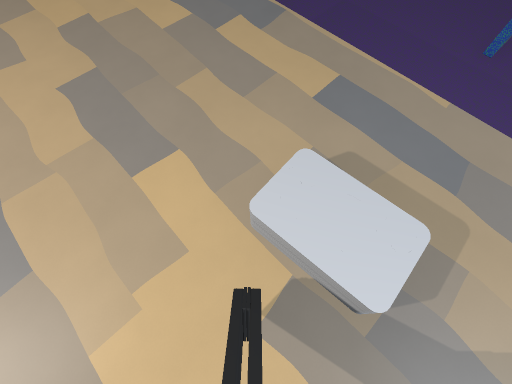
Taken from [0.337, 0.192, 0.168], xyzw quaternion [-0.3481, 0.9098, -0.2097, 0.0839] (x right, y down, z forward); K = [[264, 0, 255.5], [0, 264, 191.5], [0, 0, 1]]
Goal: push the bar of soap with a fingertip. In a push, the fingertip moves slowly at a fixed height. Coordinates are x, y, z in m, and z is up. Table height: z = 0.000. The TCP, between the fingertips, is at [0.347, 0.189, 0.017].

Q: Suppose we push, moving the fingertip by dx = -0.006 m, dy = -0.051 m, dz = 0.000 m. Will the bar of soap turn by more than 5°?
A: No

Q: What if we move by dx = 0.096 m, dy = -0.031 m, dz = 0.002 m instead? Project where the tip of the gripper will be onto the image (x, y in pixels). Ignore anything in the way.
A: [172, 160]

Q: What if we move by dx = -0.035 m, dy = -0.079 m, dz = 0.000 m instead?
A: [383, 236]
